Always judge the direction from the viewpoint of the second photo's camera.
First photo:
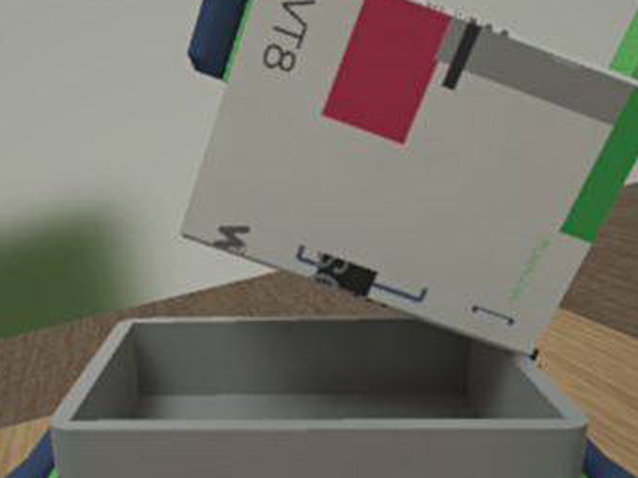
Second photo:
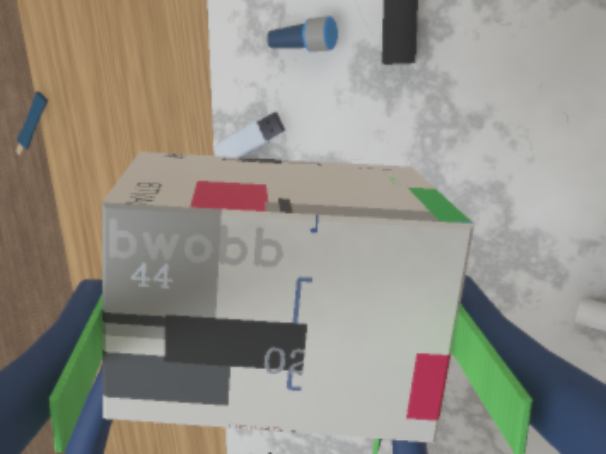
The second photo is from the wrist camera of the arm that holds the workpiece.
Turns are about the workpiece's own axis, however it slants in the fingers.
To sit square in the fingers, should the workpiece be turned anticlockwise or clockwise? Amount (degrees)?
Anticlockwise, 5°

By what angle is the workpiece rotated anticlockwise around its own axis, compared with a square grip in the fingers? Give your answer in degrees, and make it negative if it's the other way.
-5
